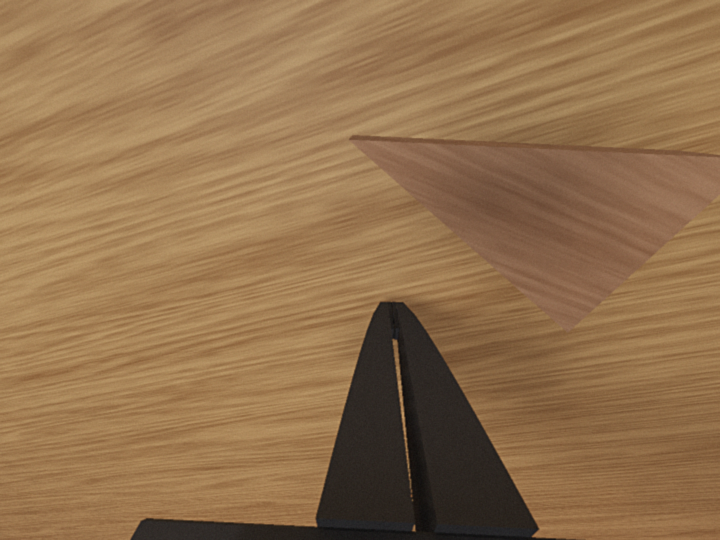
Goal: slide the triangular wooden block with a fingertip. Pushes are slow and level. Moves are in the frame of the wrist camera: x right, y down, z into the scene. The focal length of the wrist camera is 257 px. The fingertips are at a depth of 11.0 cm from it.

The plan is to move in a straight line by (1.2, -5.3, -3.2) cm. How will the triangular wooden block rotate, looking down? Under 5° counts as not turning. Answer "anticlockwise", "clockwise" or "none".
clockwise

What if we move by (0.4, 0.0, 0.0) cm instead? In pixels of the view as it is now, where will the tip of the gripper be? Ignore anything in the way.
(400, 306)

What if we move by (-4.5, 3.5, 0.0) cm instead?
(285, 387)
